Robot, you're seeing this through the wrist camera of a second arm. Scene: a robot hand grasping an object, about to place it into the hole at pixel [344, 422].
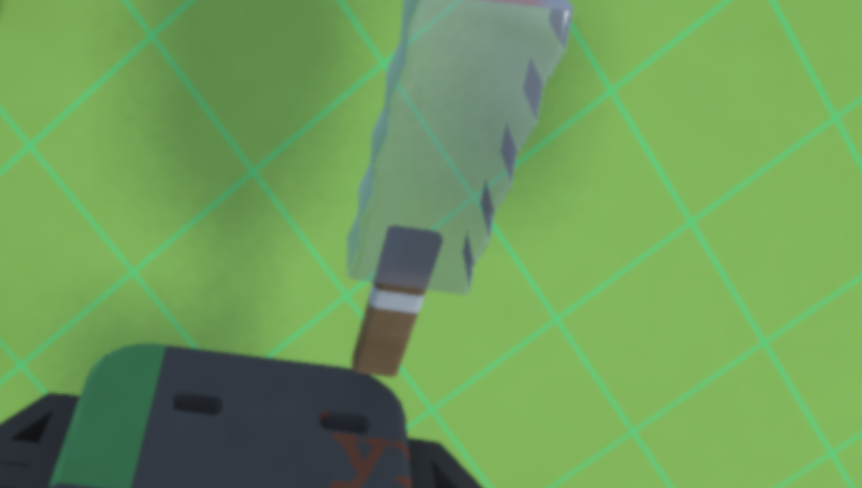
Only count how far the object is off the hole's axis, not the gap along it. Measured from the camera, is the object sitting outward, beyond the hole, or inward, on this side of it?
Outward
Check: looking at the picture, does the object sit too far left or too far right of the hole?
Too far right
